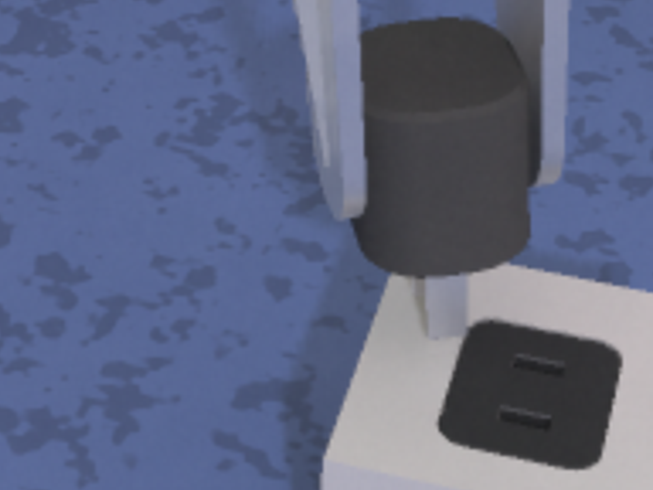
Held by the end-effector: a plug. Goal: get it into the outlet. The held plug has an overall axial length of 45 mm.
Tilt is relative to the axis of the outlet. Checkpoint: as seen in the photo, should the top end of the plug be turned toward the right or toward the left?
right
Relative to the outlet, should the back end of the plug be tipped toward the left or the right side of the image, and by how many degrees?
Toward the right side, 8 degrees
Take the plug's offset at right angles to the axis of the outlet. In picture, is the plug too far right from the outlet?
No
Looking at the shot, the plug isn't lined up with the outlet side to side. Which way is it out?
Left
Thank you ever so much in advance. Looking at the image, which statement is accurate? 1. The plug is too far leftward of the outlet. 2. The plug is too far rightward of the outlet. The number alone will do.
1
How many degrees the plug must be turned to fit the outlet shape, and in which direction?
23° clockwise
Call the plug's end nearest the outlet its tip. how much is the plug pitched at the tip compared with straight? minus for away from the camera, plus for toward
+6°
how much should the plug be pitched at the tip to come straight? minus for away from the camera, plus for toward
-6°
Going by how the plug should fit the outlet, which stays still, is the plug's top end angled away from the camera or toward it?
The top end is angled 6 degrees away from the camera.
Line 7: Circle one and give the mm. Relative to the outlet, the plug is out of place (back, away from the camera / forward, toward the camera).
Back, away from the camera, 13.4 mm
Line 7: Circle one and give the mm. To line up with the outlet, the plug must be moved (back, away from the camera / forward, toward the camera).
Forward, toward the camera, 13.4 mm
